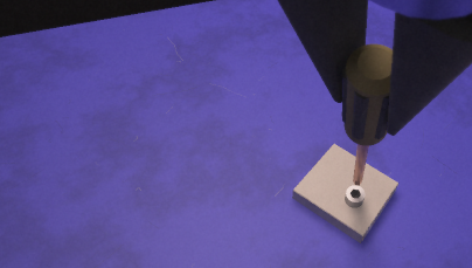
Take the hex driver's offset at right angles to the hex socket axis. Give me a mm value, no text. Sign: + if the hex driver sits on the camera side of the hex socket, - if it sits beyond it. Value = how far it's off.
-2.7
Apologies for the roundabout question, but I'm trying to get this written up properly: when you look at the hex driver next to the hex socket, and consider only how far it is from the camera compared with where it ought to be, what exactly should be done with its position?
Move it closer to the camera
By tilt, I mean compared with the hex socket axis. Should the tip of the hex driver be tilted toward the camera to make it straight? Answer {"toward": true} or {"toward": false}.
{"toward": true}
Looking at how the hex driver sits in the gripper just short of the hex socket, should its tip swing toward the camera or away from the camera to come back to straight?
Its tip should swing 18° toward the camera.
